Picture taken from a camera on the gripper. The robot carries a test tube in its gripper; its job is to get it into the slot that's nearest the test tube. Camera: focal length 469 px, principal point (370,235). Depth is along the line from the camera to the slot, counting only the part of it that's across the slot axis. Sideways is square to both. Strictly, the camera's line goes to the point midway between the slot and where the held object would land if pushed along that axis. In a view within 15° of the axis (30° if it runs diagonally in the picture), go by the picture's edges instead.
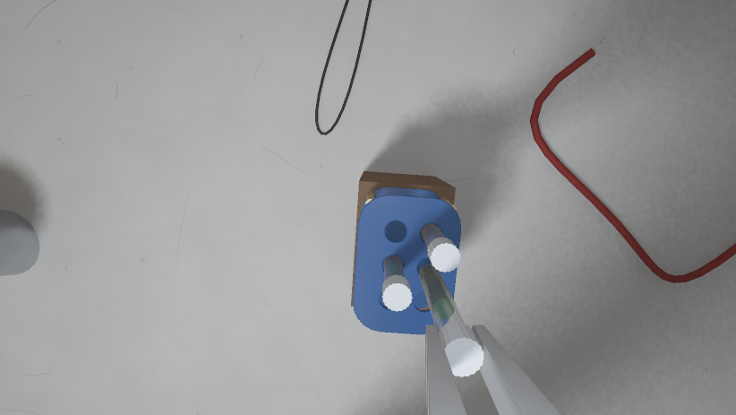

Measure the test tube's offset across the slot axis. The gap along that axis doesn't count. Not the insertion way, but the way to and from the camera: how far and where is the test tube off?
3 mm too close to the camera
